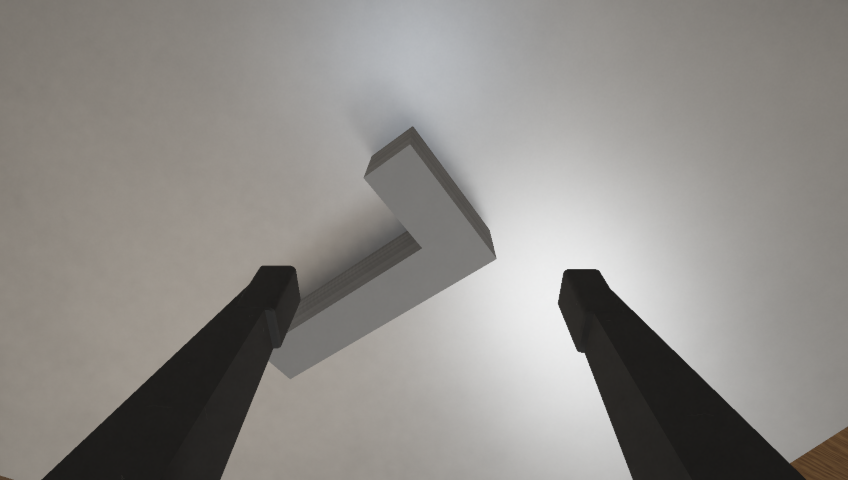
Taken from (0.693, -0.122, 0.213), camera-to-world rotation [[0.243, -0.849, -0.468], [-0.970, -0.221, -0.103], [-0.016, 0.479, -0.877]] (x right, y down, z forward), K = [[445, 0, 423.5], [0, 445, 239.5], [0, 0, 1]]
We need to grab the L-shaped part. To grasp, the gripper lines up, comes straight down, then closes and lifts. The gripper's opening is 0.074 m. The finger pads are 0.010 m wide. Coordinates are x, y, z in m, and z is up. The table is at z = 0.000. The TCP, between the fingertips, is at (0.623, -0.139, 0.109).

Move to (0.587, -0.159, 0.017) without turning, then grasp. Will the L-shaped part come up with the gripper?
Yes

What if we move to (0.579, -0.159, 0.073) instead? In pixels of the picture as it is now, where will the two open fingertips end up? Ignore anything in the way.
(358, 331) and (541, 333)

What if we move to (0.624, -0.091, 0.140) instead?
(31, 319) and (383, 324)

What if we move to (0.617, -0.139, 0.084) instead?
(316, 257) and (534, 260)

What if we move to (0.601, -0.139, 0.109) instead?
(290, 341) and (532, 344)

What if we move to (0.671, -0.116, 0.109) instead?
(221, 94) and (545, 96)

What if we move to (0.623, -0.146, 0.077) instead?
(343, 236) and (555, 238)

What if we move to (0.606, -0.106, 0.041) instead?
(259, 210) and (432, 212)
